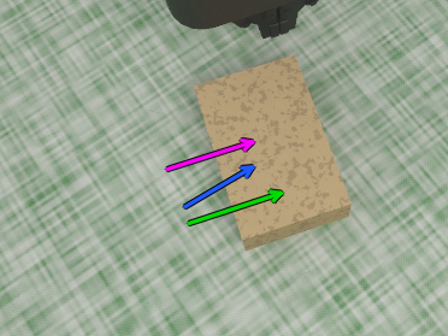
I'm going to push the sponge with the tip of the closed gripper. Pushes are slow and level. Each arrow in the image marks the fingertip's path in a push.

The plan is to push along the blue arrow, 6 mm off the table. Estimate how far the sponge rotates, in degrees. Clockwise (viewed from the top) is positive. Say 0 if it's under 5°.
0
